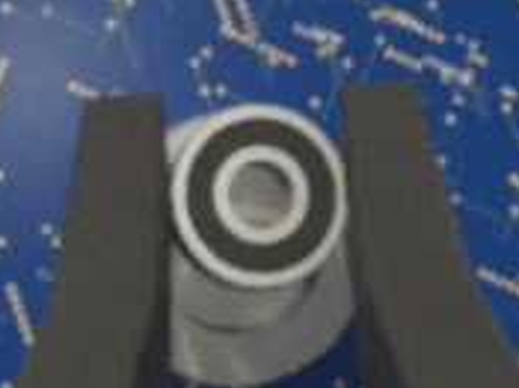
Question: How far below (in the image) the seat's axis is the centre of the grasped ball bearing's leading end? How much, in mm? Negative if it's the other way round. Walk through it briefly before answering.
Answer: Leading end at [250, 200], seat at [240, 248]
Gap along the axis ≈ 10.0 mm
Pushed straight in, it lands at [237, 193]
Its miss has a component of 54.8 px toward the top of the picture
Scale that way ≈ 8.87 px/mm
Offset = 54.8 / 8.87 = 6.2 mm
Final answer: -6.2
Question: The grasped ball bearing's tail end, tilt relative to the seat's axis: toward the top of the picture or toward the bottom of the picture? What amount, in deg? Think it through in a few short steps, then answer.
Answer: Leading end at [250, 200]
10 mm back along its center line: [269, 189]
If it were straight, that would be at [265, 209]
The difference has a component of 19.2 px toward the top of the picture
At about 10.0 px/mm, that's 19.2 / 10.0 = 1.9 mm
Its tail end leans asin(1.9 / 10) = 11° that way, so its leading end points toward the bottom of the picture
Final answer: 11° up
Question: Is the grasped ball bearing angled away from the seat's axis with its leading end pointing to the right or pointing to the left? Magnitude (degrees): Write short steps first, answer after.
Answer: Leading end at [250, 200]
10 mm back along its center line: [269, 189]
If it were straight, that would be at [265, 209]
The difference has a component of 3.8 px to the right
At about 9.71 px/mm, that's 3.8 / 9.71 = 0.4 mm
Its tail end leans asin(0.4 / 10) = 2° that way, so its leading end points to the left
Final answer: 2° left
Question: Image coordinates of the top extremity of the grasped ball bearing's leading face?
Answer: [247, 113]
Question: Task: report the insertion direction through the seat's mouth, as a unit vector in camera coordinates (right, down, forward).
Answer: [-0.15, 0.12, 0.98]
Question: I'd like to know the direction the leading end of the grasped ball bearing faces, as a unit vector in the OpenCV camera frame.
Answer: [-0.19, 0.31, 0.93]
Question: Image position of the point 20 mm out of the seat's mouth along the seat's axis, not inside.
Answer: [268, 271]
